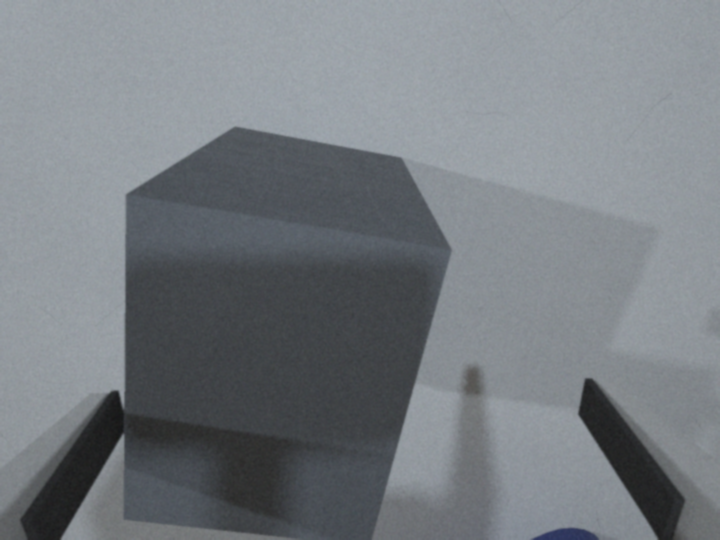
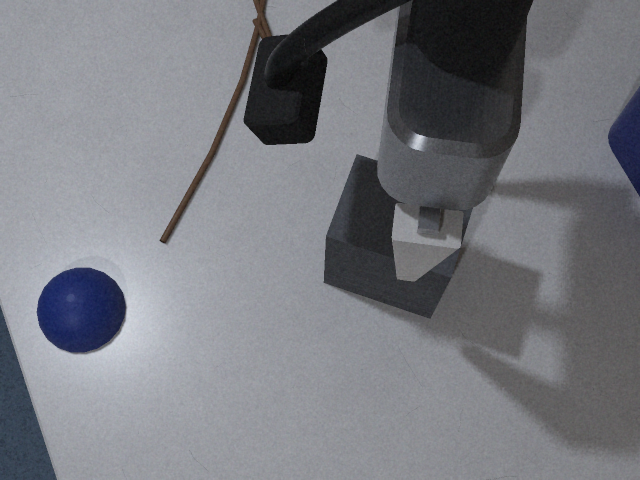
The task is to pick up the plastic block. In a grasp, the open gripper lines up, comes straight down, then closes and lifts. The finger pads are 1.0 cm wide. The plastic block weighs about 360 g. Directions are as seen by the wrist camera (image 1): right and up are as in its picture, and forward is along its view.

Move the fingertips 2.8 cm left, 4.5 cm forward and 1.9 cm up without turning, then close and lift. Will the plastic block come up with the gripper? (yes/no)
yes
